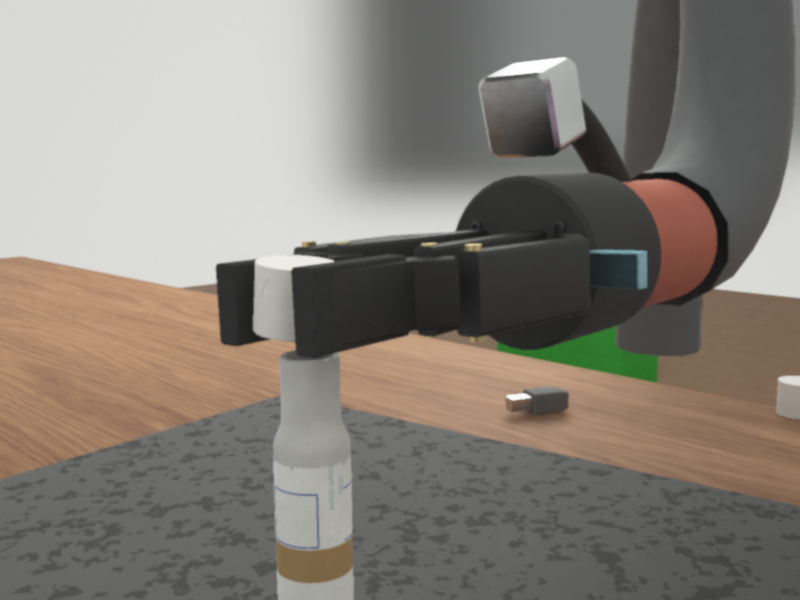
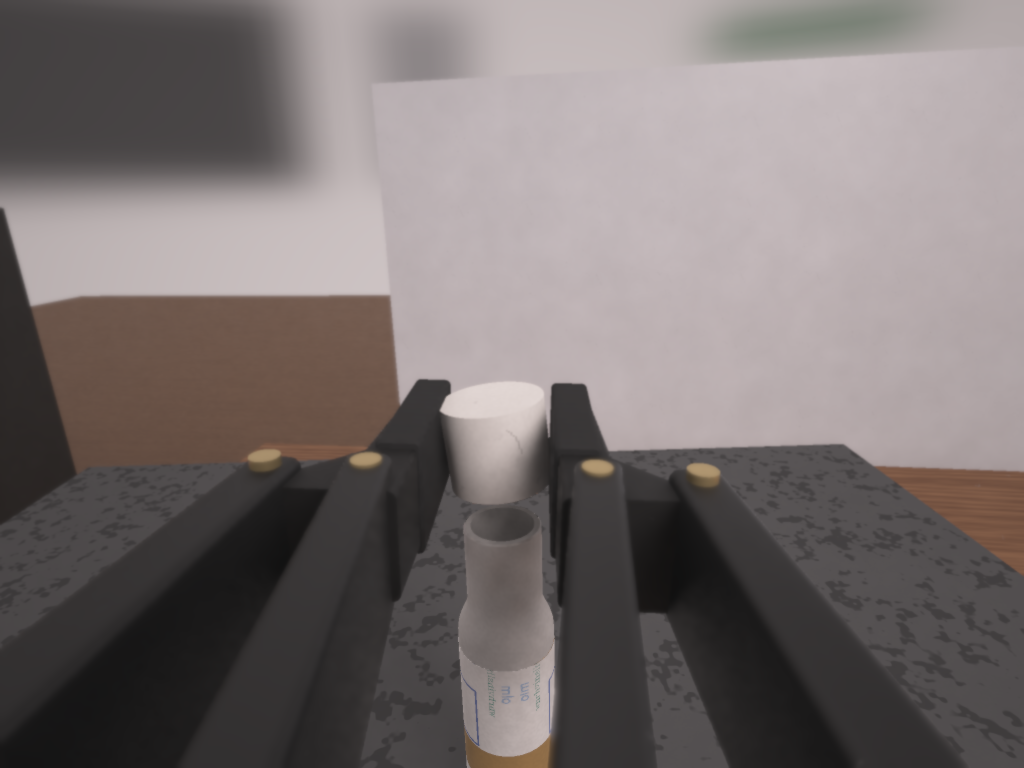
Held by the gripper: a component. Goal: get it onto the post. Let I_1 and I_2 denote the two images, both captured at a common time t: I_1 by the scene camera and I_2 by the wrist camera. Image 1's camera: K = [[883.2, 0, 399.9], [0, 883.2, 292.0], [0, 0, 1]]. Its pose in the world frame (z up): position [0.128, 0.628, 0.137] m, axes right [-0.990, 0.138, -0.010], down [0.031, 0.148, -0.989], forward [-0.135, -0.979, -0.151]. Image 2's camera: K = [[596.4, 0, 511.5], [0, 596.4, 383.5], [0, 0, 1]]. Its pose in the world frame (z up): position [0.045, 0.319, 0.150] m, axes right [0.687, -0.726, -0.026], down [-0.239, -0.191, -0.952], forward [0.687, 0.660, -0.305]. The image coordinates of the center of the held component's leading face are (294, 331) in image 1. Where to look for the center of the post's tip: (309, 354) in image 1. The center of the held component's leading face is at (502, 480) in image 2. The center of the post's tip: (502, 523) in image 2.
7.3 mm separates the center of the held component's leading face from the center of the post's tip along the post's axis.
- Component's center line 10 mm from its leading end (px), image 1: (295, 294)
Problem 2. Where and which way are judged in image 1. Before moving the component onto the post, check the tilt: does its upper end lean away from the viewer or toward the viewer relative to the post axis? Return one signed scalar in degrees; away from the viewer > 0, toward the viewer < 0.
-4
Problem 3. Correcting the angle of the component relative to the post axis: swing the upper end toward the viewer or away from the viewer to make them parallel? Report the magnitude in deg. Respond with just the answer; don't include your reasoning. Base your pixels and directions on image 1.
4° away
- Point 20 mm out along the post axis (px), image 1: (307, 280)
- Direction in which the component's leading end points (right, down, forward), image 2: [0.12, 0.95, 0.30]
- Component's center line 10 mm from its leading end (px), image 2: (496, 436)
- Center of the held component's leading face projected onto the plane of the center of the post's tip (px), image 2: (503, 510)
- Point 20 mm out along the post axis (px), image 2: (499, 433)
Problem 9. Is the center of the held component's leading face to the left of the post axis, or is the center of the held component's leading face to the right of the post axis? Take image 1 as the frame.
Left
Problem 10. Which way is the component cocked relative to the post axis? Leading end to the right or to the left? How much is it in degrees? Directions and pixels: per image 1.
4° left
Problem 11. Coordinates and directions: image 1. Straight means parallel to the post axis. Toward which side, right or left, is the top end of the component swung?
right
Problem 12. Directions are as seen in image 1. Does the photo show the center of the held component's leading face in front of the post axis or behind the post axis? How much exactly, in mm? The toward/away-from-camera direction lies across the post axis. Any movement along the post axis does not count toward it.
3.6 mm in front
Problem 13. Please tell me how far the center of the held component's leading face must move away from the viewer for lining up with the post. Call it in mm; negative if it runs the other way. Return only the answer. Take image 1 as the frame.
3.6
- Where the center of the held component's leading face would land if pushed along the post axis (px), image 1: (295, 358)
